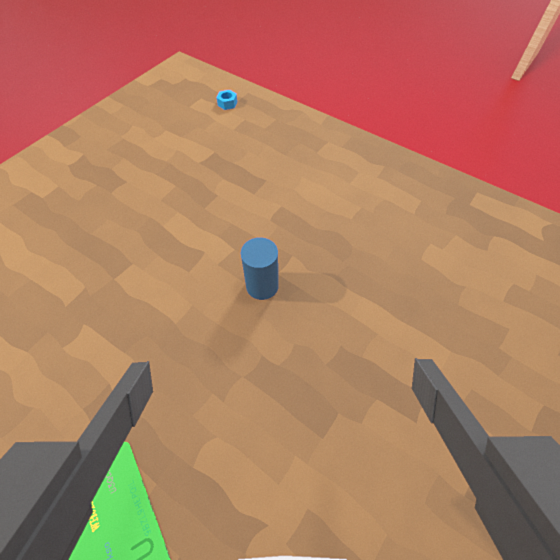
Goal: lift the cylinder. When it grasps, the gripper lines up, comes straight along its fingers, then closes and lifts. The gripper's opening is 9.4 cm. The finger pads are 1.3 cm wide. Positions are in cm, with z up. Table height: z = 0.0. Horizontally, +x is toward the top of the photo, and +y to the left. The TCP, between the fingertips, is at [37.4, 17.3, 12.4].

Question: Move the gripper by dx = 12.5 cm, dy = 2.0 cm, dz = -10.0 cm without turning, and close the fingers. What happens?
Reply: It's held firmly, and lifts cleanly.

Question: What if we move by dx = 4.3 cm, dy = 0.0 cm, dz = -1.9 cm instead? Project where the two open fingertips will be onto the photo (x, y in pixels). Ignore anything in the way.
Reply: [179, 298] and [384, 296]

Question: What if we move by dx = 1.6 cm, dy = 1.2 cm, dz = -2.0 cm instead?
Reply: [142, 354] and [364, 351]

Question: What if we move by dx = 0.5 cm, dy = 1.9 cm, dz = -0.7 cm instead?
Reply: [109, 369] and [354, 367]

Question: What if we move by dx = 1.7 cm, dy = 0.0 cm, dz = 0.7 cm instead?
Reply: [154, 324] and [409, 321]
